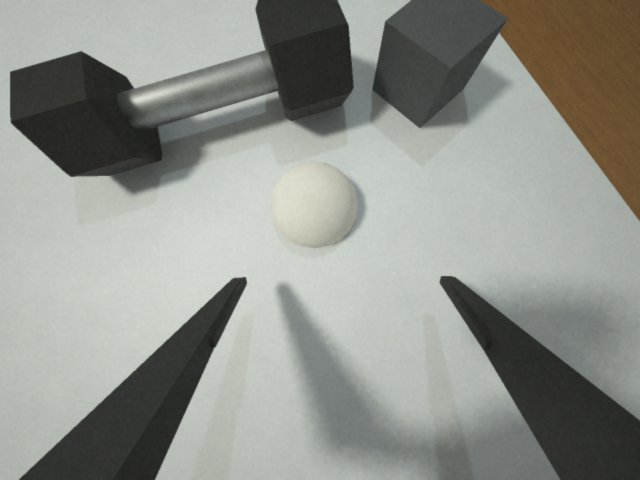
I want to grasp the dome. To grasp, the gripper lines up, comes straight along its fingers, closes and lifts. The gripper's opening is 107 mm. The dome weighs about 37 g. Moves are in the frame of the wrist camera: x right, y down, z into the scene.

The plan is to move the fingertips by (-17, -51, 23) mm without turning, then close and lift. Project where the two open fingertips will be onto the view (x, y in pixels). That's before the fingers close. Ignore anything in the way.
(231, 197) and (395, 194)

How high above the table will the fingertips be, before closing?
19 mm

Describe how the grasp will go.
It slips out of the fingers as they lift.
